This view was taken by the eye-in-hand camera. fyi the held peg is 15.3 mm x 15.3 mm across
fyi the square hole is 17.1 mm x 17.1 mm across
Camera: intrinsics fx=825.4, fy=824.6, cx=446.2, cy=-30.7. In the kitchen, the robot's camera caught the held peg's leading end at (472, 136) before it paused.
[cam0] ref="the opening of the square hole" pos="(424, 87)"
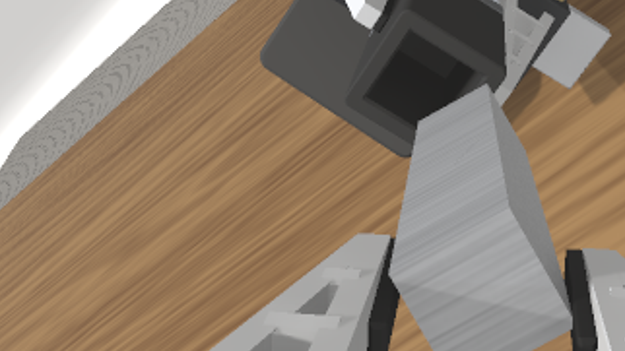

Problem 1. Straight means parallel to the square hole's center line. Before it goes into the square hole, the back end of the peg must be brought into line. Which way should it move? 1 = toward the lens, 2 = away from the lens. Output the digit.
2

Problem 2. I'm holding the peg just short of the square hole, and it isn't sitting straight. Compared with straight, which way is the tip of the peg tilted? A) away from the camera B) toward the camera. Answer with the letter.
A

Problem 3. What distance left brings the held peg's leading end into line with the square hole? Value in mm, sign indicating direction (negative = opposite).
10

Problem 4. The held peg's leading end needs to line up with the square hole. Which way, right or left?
left

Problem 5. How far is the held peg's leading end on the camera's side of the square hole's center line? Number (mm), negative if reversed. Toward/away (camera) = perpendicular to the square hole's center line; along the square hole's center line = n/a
-6

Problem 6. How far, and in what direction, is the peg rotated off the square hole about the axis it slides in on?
27 degrees clockwise

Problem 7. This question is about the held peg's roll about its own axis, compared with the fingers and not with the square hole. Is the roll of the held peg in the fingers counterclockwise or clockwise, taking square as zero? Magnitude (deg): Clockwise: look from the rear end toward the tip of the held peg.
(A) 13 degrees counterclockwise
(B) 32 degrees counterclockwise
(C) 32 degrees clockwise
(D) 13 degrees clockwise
B

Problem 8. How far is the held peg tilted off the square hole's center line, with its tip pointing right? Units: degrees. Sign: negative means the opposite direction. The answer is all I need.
-1
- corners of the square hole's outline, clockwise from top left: (410, 31), (483, 77), (437, 141), (365, 98)
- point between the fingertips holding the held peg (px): (485, 257)
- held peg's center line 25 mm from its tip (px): (474, 176)
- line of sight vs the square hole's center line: 25 degrees
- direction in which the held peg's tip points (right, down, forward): [0.01, -0.06, 1.00]

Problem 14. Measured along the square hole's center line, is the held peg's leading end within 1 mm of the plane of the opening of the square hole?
no
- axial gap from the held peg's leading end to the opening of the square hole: 6 mm
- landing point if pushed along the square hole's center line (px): (472, 122)
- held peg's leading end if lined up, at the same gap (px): (422, 100)
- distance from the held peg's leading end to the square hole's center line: 12 mm
